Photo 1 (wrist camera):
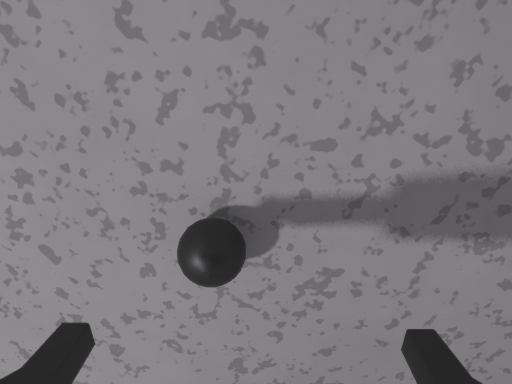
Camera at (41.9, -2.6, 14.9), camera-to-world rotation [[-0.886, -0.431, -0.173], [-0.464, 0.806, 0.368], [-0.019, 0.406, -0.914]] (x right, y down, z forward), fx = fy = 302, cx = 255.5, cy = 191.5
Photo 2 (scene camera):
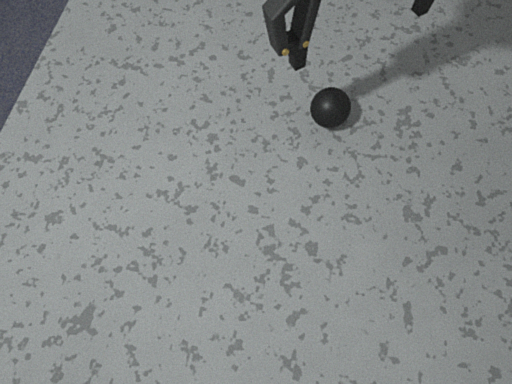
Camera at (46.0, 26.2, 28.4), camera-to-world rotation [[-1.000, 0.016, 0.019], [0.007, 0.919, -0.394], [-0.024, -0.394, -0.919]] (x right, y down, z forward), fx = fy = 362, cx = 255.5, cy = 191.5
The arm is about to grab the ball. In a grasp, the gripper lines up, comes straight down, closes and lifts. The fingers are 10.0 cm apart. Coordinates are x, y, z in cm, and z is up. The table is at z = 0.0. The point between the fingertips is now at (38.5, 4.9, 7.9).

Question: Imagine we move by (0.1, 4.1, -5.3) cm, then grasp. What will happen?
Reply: The fingers miss it, and close on air.

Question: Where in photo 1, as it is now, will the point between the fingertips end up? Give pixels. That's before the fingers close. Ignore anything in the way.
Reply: (214, 300)

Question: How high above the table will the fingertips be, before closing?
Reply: 2.5 cm
